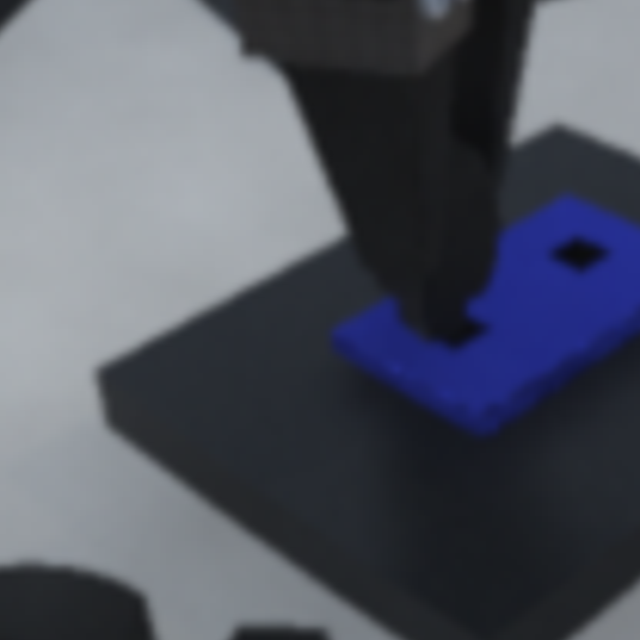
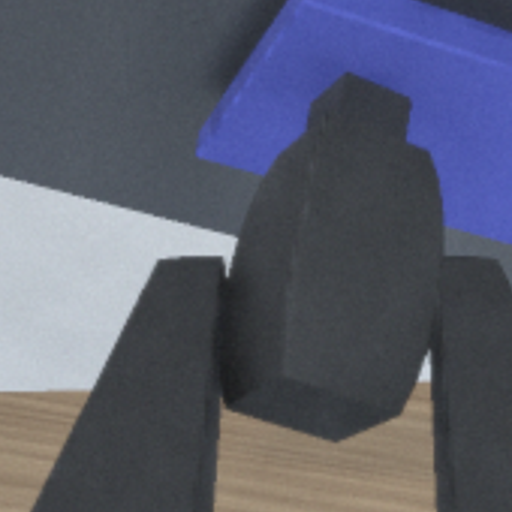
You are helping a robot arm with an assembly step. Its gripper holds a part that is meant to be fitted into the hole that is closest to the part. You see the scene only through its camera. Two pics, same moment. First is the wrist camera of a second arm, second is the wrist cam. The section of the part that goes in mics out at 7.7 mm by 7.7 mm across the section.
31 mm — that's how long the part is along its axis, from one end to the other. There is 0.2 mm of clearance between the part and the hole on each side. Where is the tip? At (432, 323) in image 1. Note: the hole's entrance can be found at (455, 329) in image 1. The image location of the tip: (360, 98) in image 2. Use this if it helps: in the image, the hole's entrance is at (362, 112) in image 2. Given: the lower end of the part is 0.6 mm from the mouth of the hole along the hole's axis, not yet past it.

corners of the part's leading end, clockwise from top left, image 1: (397, 321), (436, 299), (468, 324), (429, 346)
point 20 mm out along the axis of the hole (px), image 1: (448, 215)
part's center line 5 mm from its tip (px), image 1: (431, 297)
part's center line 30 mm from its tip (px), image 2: (312, 402)
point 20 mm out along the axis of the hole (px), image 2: (350, 295)
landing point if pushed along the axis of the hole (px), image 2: (361, 93)
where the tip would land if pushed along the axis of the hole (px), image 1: (433, 326)
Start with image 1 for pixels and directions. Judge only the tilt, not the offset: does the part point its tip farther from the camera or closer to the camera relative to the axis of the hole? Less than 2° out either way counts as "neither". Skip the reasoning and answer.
farther
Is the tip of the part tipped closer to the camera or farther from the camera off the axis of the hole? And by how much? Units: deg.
farther, 6°
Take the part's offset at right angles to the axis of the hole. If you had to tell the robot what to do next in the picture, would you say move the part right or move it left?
I'd say move it right.
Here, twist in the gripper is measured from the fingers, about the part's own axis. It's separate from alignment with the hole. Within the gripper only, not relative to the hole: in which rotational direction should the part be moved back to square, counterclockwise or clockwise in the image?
Counterclockwise
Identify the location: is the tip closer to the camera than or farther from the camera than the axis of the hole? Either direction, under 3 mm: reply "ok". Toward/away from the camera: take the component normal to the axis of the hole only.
ok
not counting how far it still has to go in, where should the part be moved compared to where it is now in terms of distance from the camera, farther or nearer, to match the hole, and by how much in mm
nearer, 1.2 mm
